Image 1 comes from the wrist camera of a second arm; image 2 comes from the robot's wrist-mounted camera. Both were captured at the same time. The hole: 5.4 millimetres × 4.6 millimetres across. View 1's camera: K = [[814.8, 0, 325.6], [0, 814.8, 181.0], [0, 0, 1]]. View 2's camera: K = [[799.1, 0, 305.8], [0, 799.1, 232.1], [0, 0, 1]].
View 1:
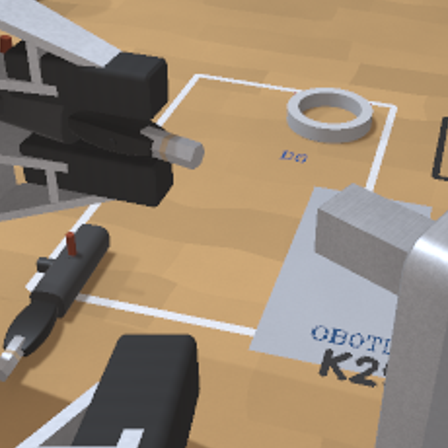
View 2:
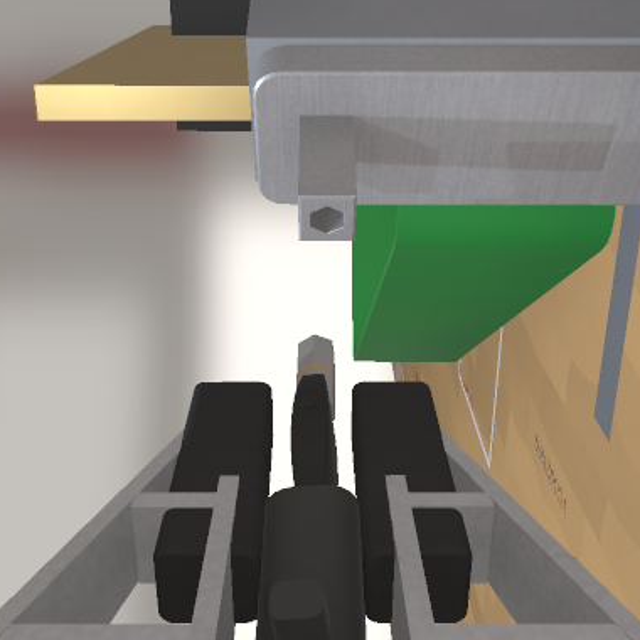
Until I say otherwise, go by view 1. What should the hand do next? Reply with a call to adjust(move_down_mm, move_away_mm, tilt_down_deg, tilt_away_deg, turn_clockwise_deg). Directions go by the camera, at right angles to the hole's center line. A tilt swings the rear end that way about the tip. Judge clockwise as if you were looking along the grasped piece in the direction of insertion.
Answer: adjust(-0.9, 3.3, -7, 9, 7)
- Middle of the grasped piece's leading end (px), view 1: [197, 156]
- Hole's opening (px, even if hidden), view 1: [332, 216]
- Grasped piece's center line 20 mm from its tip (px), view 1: [97, 123]
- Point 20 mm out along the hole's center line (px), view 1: [233, 168]
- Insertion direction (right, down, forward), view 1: [0.80, 0.38, -0.46]
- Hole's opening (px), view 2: [327, 220]
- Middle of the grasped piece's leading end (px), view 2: [316, 348]
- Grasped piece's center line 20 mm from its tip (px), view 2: [314, 485]
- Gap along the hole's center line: 25 mm
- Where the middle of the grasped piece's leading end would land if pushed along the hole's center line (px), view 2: [316, 204]
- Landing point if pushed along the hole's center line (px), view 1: [320, 217]

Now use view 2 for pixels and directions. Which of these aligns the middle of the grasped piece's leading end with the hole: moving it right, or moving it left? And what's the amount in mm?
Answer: Right, 1 mm

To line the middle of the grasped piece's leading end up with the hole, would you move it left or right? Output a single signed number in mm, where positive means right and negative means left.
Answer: 1
